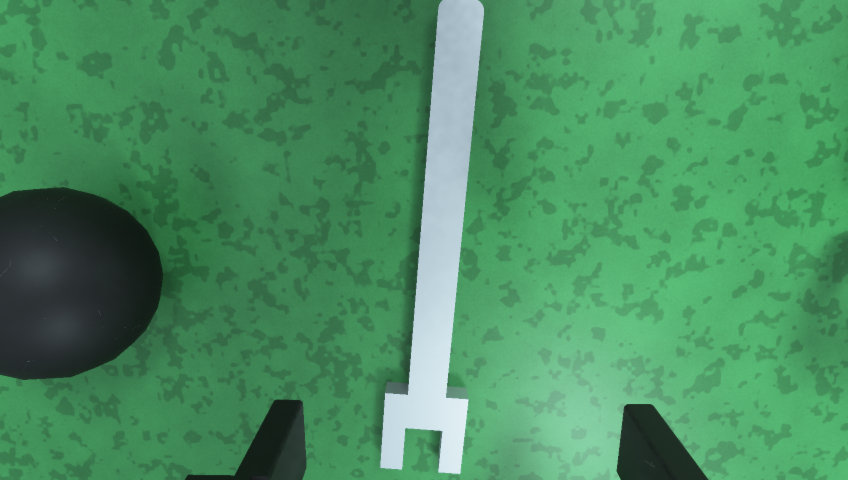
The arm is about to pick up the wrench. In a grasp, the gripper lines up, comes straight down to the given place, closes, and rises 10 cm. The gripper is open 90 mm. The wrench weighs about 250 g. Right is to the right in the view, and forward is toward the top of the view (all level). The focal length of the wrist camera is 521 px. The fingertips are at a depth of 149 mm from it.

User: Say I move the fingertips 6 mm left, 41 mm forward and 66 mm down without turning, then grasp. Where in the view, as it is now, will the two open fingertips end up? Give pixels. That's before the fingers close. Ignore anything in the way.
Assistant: [322, 240] and [553, 242]

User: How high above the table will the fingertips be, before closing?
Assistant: 6 mm

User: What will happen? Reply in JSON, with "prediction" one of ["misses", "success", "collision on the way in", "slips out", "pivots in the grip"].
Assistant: {"prediction": "success"}

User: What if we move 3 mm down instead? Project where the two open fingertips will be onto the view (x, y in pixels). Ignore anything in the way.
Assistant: [307, 428] and [615, 431]

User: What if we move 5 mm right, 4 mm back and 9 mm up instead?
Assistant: [318, 466] and [648, 470]
